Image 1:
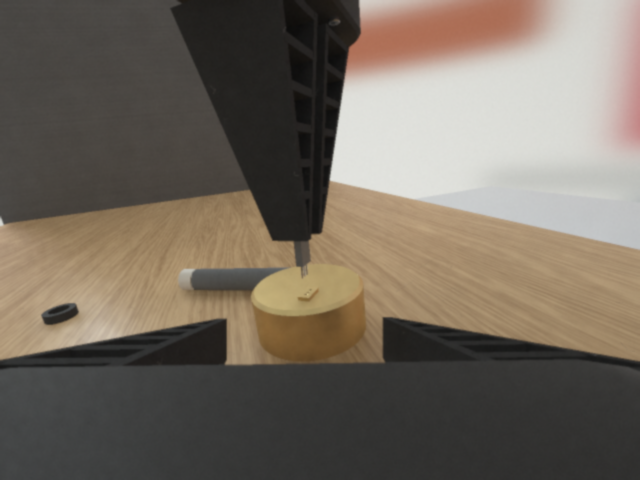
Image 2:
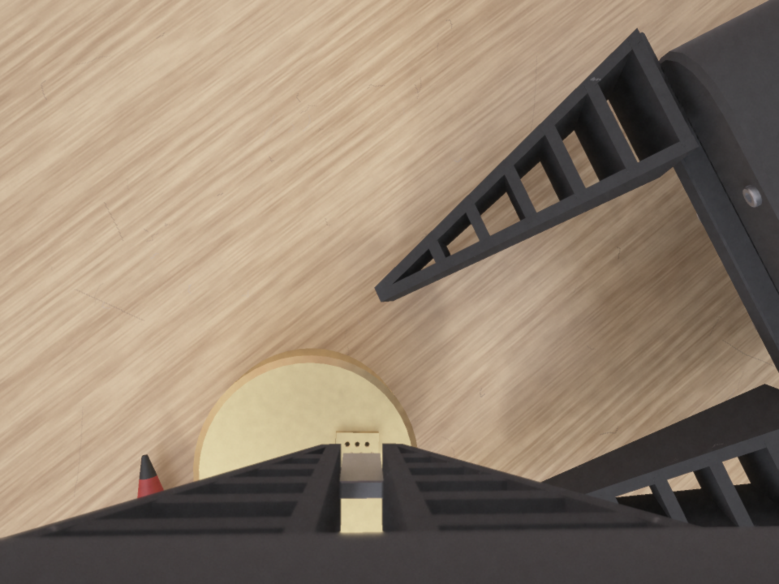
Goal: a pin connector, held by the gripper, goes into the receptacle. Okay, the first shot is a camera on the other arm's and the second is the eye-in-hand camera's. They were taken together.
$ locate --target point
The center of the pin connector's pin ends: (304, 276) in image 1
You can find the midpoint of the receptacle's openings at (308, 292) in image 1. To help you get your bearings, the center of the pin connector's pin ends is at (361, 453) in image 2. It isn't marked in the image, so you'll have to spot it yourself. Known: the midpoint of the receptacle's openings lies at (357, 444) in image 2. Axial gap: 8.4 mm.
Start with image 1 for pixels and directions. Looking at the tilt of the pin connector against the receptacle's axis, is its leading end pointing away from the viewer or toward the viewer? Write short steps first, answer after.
If it were straight, the pin connector would be seen about 67° from end-on
It's seen about 71° from end-on
Its tail end leans 71 - 67 = 4° away from the viewer, so its leading end points toward the viewer
Answer: Toward

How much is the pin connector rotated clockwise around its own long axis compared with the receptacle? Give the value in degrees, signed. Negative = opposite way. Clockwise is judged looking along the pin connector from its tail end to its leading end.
-2

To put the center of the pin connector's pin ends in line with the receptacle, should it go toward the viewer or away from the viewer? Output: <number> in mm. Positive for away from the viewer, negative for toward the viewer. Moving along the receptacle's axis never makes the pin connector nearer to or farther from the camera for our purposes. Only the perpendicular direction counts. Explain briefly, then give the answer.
Image 1: leading end at (304, 276), receptacle at (308, 292)
Image 2: leading end at (361, 453), receptacle at (357, 444)
Let g be the gap along the axis, d the offset away from image 1's camera, and s the offset to the right in image 1
s ≈ -0.6 mm
In image 1 it looks 7.4 mm out along the axis: 0.9 g + 0.43 d = 7.4
In image 2 it looks 0.5 mm across the axis (right is positive): -0.97 d - 0.23 s = 0.5
Solving: g = 8.4 mm, d = -0.4 mm
Answer: 0.4
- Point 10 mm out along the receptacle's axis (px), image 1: (305, 272)
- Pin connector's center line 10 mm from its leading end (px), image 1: (302, 255)
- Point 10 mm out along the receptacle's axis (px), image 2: (359, 454)
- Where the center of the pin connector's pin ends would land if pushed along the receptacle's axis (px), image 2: (359, 445)
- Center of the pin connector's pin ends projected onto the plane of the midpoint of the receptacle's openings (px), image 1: (307, 292)

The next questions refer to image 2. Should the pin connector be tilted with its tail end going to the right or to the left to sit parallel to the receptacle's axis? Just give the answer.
Right
